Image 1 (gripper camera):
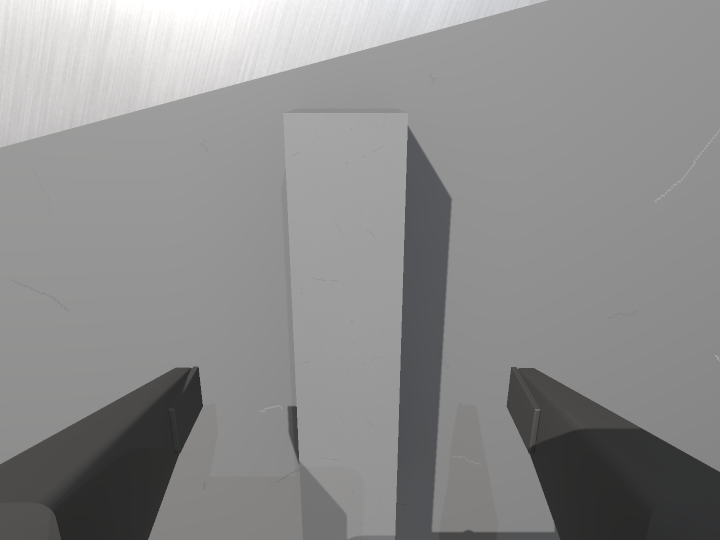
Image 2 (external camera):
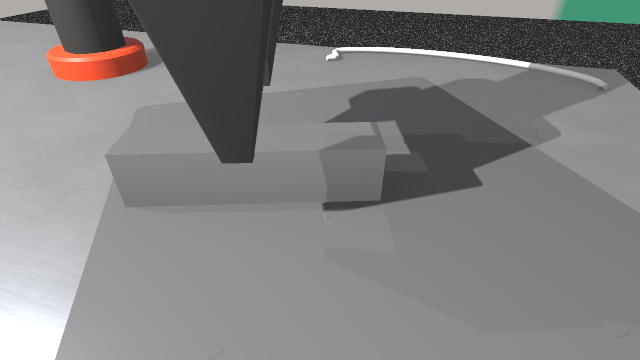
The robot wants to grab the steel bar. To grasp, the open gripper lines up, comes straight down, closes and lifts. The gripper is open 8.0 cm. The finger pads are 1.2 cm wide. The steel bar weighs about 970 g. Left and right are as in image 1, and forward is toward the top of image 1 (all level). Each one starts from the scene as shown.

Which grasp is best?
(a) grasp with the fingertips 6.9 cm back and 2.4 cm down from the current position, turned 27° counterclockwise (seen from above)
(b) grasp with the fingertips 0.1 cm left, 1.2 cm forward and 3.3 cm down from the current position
(b)
